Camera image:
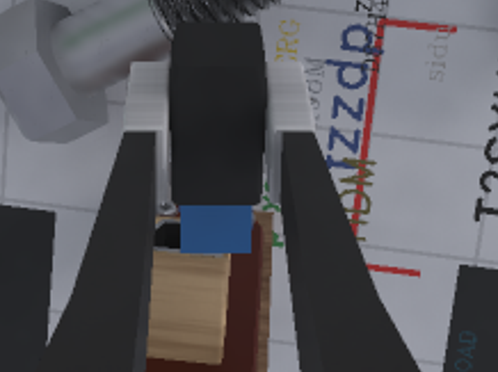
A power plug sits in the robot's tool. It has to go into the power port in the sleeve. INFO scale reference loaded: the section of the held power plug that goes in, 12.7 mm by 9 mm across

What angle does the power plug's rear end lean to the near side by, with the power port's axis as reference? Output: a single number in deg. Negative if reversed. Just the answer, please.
22

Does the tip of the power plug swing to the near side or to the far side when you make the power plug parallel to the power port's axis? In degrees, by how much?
near side, 22°

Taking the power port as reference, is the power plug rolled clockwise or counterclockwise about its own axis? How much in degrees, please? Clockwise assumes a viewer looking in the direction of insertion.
counterclockwise, 6°

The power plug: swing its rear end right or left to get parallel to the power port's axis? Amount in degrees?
right, 2°

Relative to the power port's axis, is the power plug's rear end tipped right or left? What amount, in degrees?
left, 2°

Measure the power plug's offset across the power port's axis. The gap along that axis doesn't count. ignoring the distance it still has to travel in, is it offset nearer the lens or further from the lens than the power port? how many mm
nearer the lens, 13 mm

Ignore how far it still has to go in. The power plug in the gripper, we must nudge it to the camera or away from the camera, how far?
Away from the camera, 13 mm.

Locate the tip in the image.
(215, 233)

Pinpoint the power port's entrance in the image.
(185, 236)

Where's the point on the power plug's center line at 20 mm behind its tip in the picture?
(216, 159)

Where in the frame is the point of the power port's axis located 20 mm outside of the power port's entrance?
(191, 143)

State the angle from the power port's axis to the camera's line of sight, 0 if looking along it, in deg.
59°

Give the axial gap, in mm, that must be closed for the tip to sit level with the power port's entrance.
9 mm

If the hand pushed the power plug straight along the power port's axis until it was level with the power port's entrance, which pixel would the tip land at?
(212, 276)

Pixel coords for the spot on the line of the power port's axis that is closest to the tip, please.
(188, 196)

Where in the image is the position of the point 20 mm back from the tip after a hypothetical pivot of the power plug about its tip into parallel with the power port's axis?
(221, 132)
